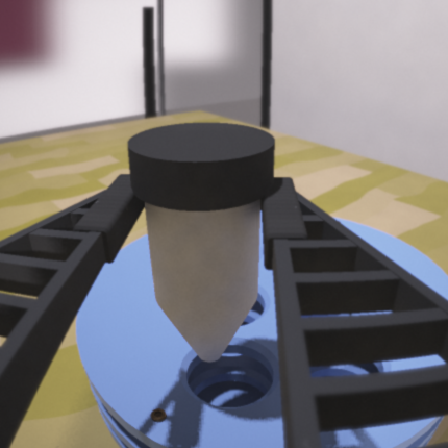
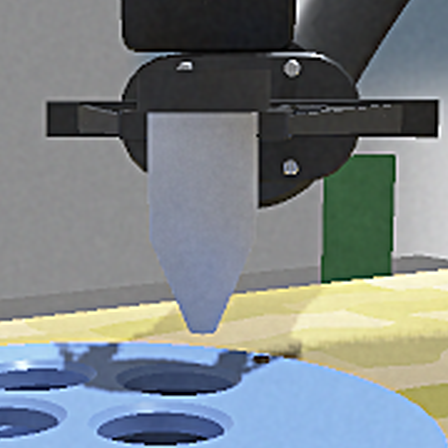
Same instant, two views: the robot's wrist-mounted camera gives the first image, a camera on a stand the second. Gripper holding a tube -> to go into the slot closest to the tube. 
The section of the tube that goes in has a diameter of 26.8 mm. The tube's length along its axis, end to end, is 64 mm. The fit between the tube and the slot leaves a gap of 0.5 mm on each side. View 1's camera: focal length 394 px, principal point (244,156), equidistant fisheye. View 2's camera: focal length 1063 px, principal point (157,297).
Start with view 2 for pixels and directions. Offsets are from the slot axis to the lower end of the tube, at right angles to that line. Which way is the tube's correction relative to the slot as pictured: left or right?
Left
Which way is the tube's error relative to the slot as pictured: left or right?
Right
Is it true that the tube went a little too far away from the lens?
Yes
